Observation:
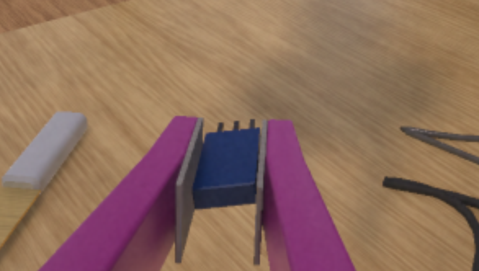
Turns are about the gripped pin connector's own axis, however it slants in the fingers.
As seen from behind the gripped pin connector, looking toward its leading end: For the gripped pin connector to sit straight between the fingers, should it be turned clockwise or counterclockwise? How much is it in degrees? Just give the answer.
Clockwise, 9 degrees

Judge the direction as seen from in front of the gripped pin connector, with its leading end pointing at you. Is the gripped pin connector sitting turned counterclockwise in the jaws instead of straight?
No
